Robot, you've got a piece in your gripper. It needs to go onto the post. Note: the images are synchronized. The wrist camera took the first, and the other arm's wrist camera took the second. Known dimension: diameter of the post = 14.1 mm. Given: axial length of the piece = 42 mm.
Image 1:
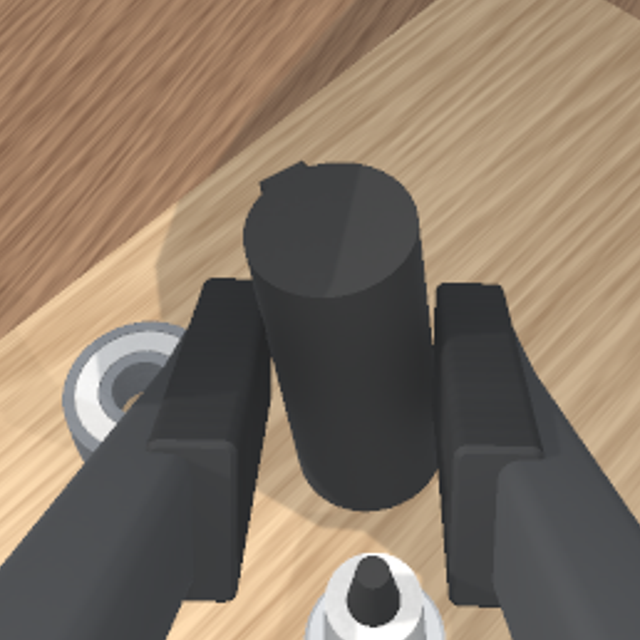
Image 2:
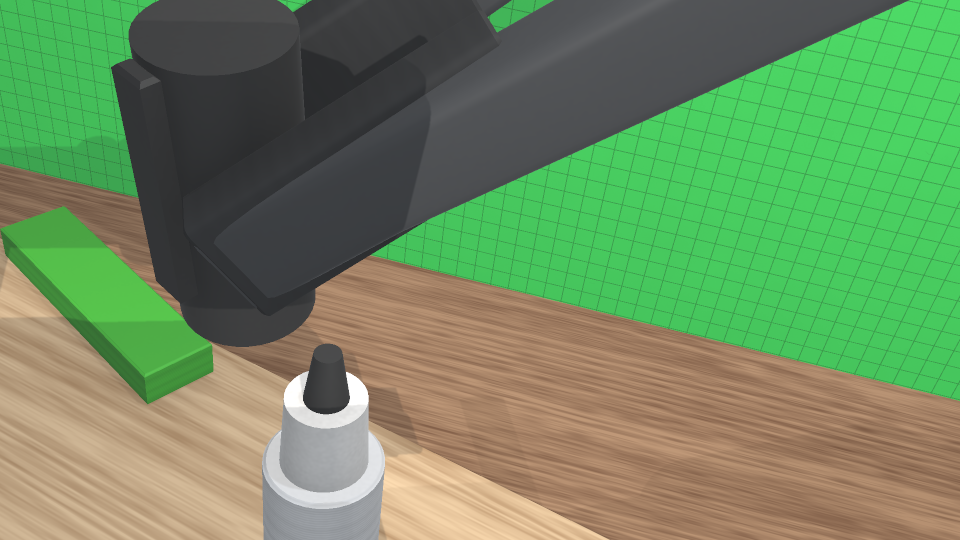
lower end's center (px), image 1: x=370, y=446
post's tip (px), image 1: x=372, y=571
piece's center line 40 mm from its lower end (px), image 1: x=332, y=236
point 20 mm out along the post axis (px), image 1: x=370, y=500
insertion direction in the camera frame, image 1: [0.01, 0.66, 0.75]
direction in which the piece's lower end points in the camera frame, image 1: [0.09, 0.71, 0.70]
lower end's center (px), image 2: x=248, y=299
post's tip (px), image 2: x=328, y=353
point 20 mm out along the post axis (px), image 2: x=331, y=243
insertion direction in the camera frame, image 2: [-0.12, 0.78, 0.61]
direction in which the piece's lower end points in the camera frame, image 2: [-0.07, 0.72, 0.69]
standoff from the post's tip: 11.6 mm
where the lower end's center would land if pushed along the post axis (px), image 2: x=250, y=361
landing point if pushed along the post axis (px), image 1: x=371, y=488

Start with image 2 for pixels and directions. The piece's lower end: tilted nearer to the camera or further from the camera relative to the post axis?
further

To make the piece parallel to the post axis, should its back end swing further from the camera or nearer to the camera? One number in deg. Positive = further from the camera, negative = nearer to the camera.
5

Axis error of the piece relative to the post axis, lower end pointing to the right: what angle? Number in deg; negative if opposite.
4

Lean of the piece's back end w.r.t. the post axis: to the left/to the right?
left

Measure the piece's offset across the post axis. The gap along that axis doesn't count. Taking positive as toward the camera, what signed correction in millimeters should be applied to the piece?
-1.4 mm

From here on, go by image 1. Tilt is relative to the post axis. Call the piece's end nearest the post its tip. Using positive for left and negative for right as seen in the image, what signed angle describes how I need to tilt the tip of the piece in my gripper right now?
5°

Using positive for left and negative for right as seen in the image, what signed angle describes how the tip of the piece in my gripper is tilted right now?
-5°
